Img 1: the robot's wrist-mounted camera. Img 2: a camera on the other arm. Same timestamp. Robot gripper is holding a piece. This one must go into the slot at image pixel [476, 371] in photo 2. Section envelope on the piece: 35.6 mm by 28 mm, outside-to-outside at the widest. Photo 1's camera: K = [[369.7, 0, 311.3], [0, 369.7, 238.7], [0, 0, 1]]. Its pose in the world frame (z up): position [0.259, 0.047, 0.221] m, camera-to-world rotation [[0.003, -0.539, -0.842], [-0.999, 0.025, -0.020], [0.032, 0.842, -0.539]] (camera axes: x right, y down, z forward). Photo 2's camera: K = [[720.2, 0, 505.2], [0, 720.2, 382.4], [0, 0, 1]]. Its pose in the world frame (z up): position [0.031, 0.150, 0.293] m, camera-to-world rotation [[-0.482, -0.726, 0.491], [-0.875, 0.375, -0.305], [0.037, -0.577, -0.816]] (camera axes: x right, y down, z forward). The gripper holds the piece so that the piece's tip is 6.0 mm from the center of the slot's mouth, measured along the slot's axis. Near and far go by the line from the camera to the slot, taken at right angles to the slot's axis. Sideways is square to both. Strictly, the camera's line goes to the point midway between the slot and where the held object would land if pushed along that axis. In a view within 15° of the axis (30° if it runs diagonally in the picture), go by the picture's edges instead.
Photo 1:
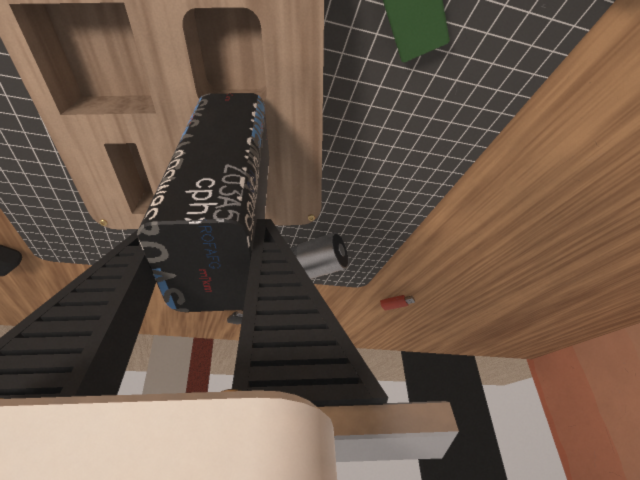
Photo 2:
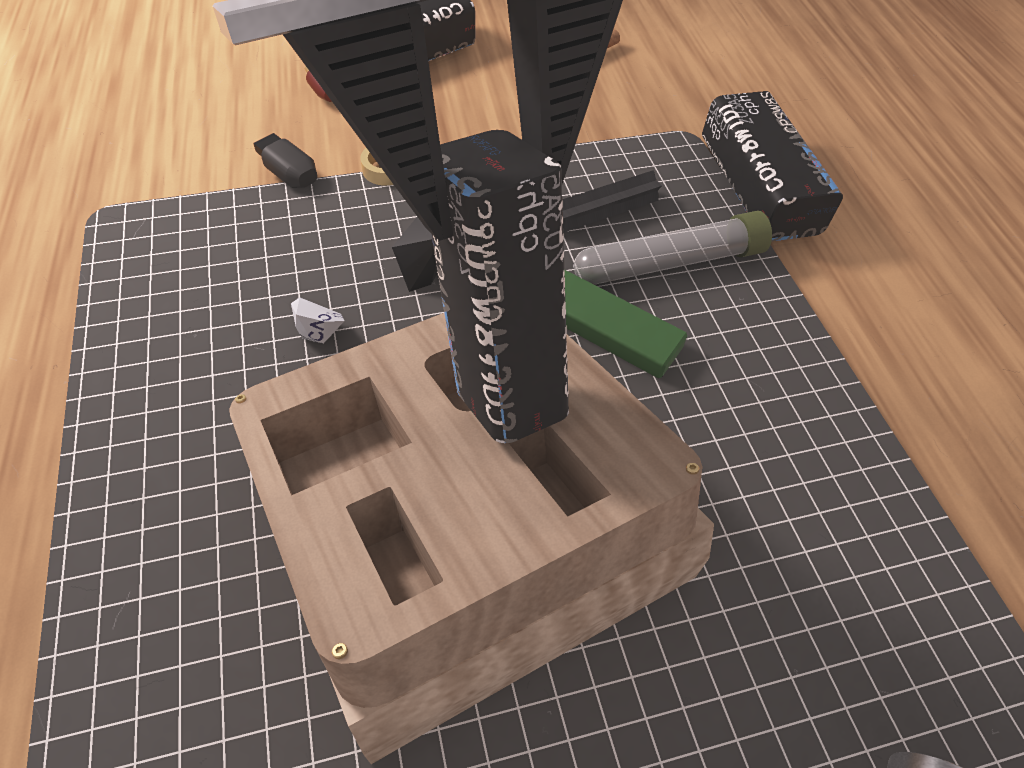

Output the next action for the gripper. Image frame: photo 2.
Shift the piece 11.0 mm to the left and 25.9 mm away from the viewer. Then slide it straight in.

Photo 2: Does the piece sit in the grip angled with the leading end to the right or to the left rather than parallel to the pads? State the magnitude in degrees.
left, 1°
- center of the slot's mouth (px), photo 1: [227, 61]
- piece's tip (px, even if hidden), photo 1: [235, 133]
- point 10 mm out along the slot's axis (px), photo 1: [223, 69]
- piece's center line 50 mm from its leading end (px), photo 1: [220, 198]
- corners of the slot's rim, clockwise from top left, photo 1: [178, 8], [259, 7], [267, 106], [199, 107]
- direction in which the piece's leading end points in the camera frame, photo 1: [-0.05, -0.66, 0.75]
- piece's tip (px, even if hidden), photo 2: [511, 401]
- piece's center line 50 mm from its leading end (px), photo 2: [499, 274]
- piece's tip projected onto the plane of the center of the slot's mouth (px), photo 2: [513, 414]
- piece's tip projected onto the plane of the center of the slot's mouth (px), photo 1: [237, 127]

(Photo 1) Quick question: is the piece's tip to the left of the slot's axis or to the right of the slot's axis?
right

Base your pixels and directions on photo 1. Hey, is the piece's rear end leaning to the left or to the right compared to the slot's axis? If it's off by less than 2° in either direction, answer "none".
none

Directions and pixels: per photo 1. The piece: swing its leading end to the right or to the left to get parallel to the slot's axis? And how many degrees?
right, 1°
